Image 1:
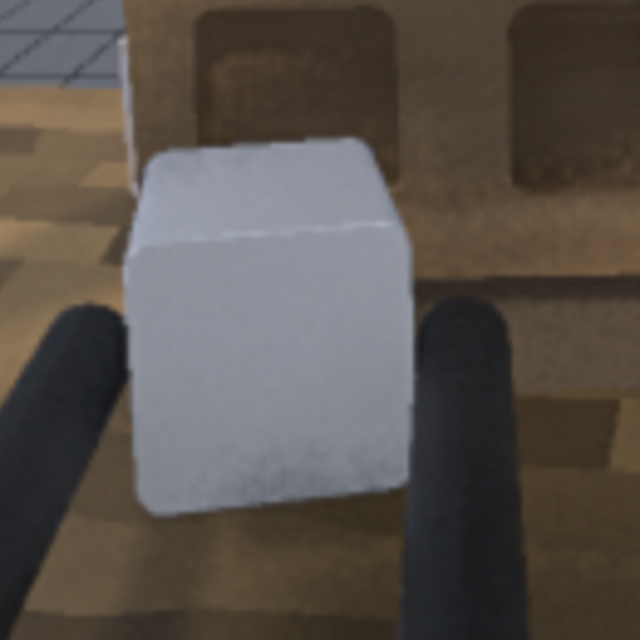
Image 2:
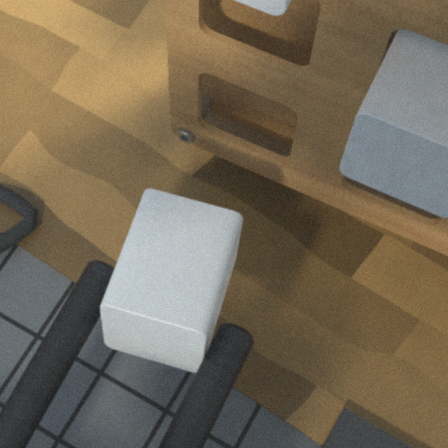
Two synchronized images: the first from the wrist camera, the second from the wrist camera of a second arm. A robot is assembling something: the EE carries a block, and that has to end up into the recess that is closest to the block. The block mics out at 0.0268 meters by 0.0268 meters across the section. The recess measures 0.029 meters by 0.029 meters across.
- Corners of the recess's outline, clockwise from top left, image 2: [198, 69], [299, 111], [288, 165], [197, 126]

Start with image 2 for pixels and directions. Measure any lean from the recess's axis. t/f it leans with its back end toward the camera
true

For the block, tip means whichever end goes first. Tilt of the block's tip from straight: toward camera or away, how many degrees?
Away, 8°
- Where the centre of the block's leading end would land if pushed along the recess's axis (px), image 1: [296, 156]
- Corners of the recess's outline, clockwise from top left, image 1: [188, 9], [395, 5], [401, 199], [201, 202]
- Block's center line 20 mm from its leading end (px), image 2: [170, 289]

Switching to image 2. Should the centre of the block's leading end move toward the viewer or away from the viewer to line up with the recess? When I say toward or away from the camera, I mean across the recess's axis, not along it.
Toward

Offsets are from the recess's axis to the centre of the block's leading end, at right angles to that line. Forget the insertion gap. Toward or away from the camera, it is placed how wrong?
Too far away from the camera
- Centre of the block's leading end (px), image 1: [264, 253]

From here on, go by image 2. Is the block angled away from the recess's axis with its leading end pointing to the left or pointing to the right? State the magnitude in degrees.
8° left

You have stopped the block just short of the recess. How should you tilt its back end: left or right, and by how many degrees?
Left, 8°
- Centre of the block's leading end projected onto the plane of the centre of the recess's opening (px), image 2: [242, 133]
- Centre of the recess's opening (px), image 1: [297, 105]
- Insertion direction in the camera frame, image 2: [0.45, -0.82, 0.36]
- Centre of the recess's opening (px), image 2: [245, 119]
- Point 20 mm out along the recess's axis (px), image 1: [278, 156]
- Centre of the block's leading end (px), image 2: [191, 225]

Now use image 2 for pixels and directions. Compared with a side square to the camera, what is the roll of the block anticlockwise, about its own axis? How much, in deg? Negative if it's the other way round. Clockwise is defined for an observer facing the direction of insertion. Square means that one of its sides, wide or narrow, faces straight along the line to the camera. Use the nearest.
7

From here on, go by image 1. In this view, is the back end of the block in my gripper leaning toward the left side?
No

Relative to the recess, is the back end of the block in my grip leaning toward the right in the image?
Yes
